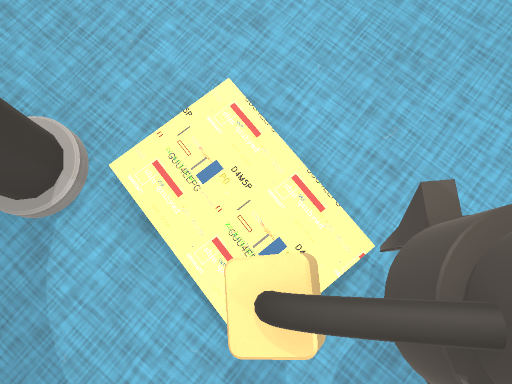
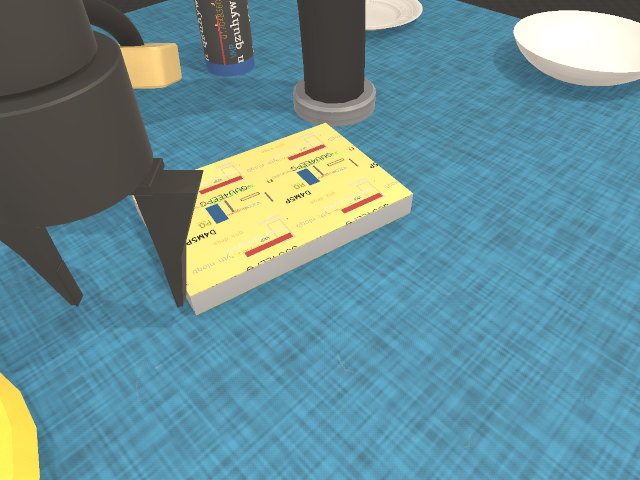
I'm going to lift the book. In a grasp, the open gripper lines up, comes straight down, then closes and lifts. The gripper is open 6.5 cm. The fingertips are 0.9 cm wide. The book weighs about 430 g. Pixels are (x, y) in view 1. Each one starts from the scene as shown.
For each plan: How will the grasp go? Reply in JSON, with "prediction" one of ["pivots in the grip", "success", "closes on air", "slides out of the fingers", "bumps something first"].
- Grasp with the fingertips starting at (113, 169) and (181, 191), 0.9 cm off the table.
{"prediction": "bumps something first"}
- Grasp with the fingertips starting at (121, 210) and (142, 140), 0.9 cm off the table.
{"prediction": "slides out of the fingers"}
